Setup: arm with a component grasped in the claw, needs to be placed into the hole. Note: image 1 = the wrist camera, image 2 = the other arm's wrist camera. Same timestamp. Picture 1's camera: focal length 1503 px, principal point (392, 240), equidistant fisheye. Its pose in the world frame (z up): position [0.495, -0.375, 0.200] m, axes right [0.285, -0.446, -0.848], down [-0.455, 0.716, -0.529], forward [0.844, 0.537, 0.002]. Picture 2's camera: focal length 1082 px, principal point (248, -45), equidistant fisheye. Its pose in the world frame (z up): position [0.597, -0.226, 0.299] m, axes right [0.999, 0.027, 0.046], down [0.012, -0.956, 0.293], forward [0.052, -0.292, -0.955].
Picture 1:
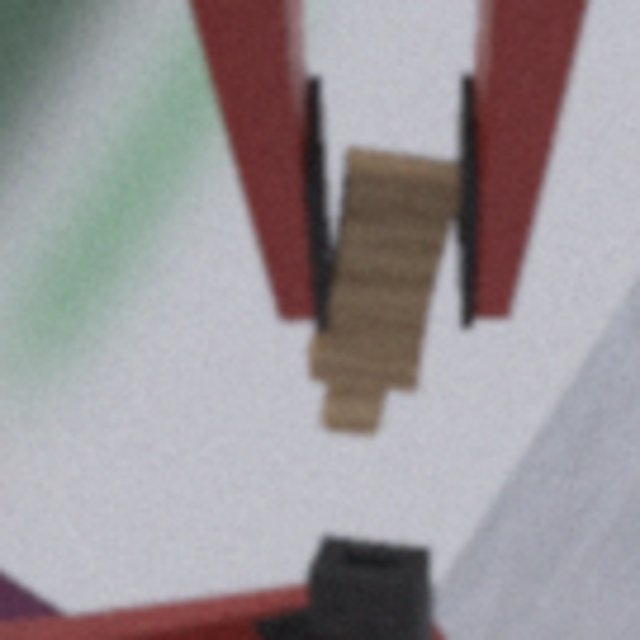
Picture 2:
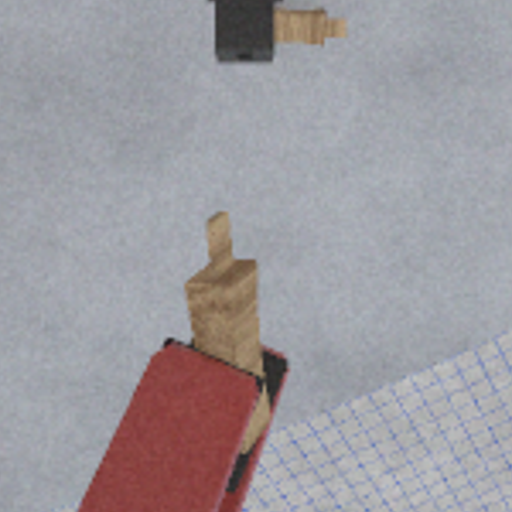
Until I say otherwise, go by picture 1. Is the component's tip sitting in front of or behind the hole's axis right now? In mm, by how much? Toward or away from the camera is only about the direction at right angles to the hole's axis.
3.0 mm in front

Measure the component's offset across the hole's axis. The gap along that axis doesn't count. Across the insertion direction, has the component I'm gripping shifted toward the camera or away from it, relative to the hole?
It has shifted toward the camera.

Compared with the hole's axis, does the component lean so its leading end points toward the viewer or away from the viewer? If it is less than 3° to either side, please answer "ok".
ok

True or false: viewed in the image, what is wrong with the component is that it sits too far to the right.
False

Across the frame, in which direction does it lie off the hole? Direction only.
left

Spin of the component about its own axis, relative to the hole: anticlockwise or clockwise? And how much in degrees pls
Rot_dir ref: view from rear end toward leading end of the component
19° anticlockwise

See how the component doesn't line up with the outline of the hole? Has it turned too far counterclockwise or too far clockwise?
counterclockwise

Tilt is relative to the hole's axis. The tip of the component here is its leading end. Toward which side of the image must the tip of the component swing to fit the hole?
Right
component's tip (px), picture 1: (349, 431)
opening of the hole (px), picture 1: (368, 561)
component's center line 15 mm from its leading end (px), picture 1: (379, 288)
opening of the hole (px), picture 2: (245, 56)
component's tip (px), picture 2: (216, 216)
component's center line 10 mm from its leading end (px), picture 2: (224, 301)
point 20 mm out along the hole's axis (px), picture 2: (244, 233)
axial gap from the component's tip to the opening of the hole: 18.1 mm
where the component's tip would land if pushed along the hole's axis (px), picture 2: (216, 55)
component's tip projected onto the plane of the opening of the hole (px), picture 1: (359, 581)

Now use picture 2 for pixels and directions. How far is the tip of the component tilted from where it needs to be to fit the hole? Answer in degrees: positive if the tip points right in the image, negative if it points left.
-5°

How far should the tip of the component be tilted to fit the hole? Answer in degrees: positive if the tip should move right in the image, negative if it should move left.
+5°
